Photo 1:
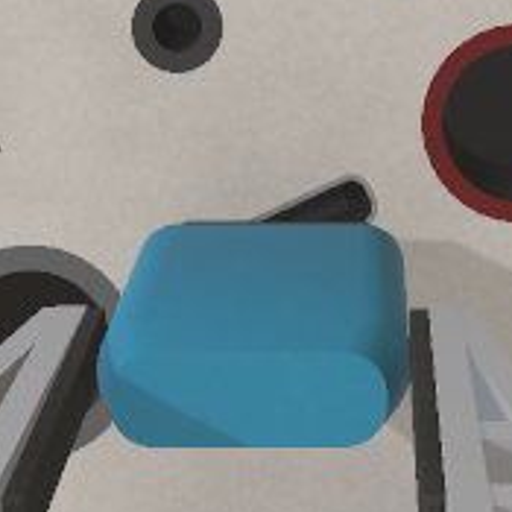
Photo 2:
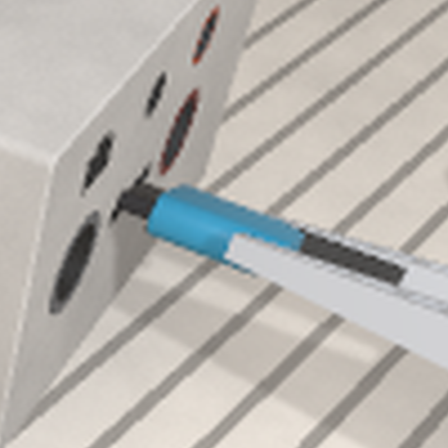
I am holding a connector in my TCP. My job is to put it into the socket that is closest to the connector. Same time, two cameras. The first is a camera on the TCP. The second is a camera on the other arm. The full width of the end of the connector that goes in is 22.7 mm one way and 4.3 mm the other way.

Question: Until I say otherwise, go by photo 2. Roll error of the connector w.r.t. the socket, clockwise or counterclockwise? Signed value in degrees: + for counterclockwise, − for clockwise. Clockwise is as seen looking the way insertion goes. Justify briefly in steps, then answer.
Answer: Across its tip, its midline runs from (127, 203) to (134, 186)
Matched to the socket, that would run from (128, 202) to (132, 187)
So it's rolled about 25° clockwise
Answer: -25
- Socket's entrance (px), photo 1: (275, 238)
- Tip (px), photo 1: (275, 238)
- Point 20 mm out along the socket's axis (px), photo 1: (263, 308)
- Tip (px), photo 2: (130, 194)
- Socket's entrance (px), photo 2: (130, 194)
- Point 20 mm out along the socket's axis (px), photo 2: (209, 224)
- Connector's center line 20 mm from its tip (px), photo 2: (209, 225)
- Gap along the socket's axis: 0.1 mm
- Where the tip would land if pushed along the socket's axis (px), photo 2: (130, 194)
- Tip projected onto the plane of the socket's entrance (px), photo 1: (275, 238)
